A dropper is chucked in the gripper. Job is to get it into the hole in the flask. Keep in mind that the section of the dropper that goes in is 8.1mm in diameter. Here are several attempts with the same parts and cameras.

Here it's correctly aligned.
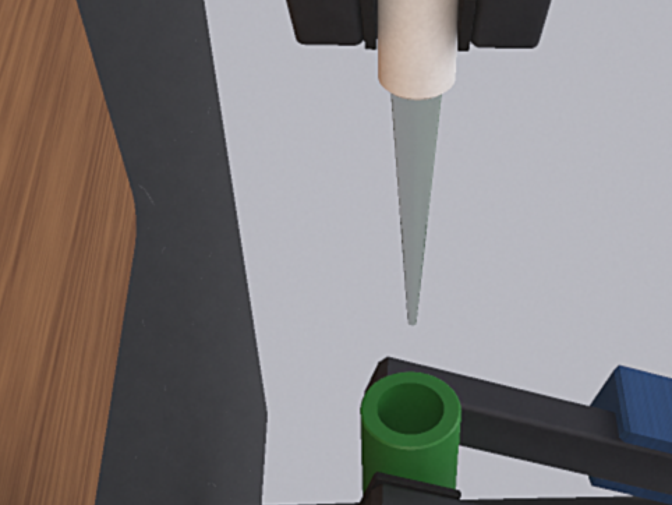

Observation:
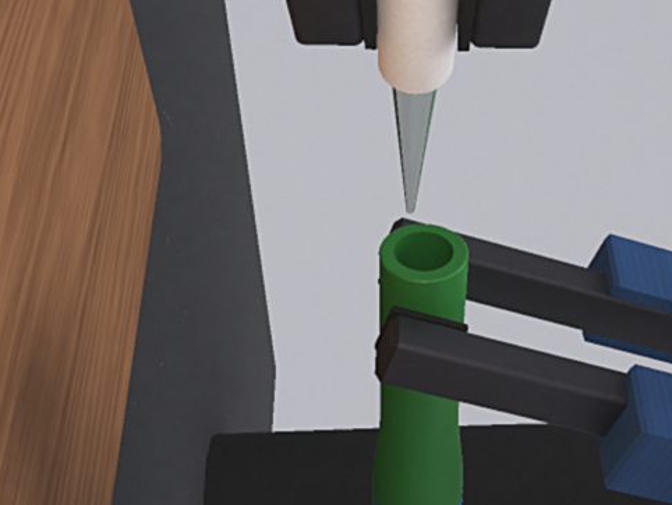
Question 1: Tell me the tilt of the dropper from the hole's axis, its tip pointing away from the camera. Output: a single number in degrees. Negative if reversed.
25
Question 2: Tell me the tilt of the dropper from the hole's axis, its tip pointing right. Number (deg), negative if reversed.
-1
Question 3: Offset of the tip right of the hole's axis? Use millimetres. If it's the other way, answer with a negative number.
-3.0
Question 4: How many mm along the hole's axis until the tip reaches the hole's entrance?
23.5 mm

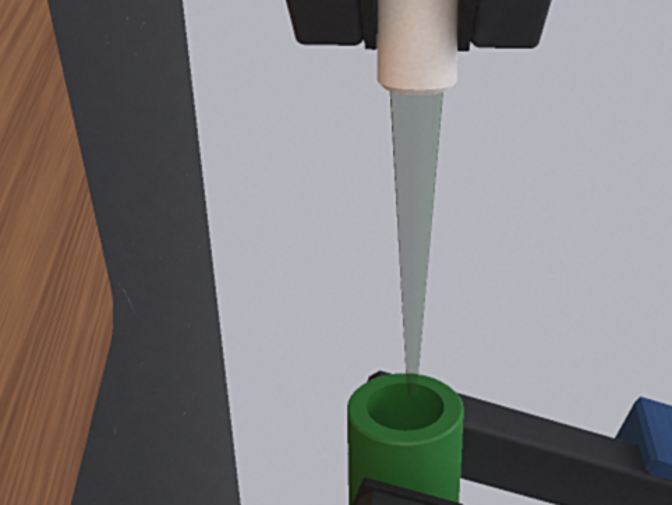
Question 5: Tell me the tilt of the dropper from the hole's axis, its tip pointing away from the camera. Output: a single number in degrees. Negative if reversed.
-8
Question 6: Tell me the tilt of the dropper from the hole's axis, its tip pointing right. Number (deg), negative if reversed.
0
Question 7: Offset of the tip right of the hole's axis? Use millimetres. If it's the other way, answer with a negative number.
1.1
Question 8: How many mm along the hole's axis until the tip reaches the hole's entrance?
5.4 mm
